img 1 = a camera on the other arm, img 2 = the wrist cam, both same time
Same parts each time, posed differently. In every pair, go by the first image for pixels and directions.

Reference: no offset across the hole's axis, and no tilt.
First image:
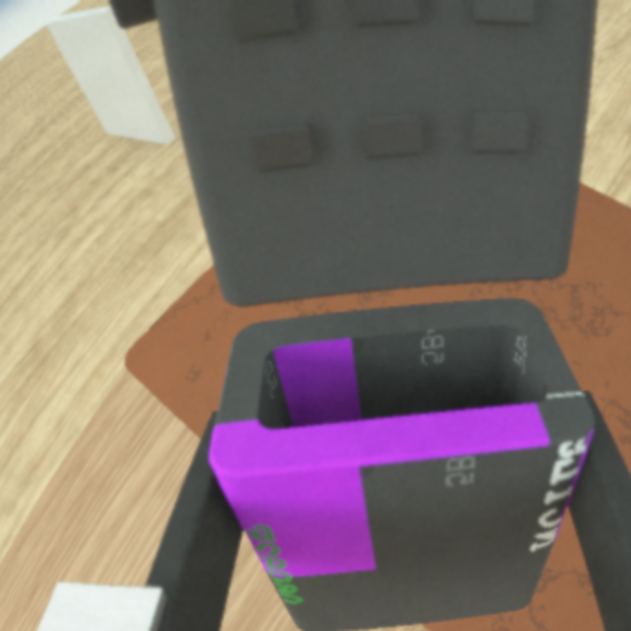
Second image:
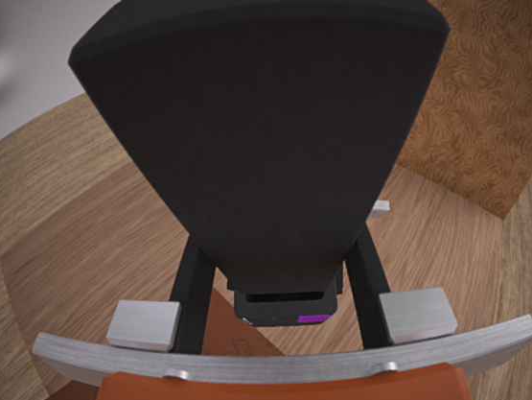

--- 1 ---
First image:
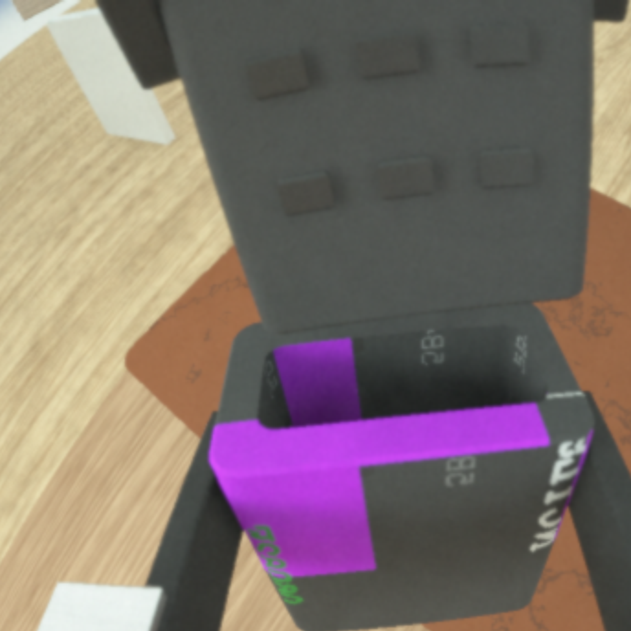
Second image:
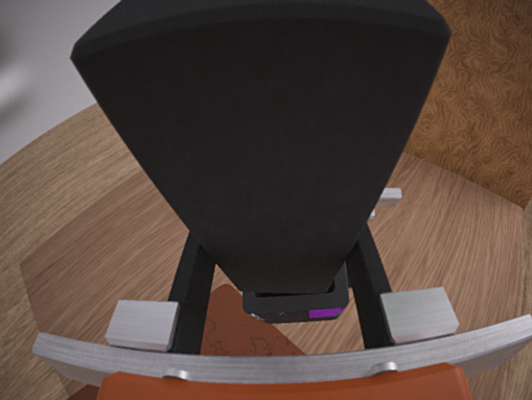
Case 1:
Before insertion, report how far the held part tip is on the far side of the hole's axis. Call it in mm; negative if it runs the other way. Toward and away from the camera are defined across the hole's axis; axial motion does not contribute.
2

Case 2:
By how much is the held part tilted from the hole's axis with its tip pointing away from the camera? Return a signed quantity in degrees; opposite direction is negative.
0
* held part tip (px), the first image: (420, 281)

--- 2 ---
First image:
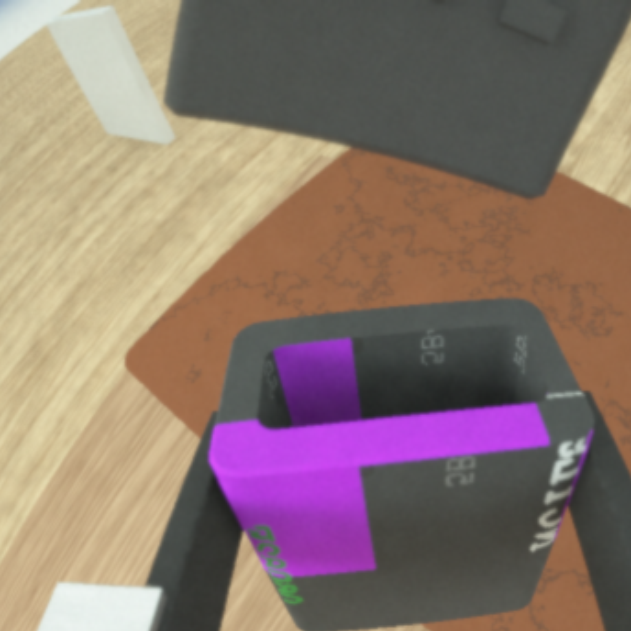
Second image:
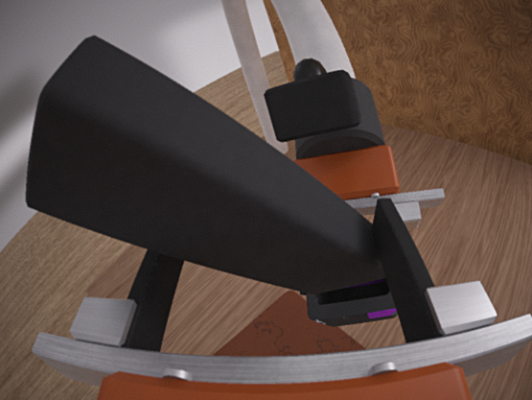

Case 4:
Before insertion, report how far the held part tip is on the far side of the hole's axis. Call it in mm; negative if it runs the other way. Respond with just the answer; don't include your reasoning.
0
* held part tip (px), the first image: (359, 130)
